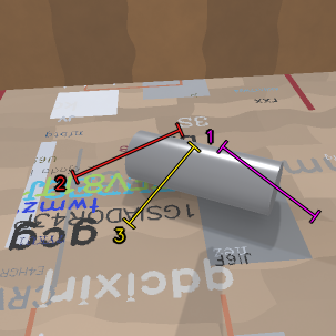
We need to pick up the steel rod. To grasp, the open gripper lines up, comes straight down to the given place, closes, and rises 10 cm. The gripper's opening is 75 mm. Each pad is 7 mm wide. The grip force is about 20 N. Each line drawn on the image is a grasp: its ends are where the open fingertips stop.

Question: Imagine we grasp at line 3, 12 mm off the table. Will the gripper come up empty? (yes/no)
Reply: no
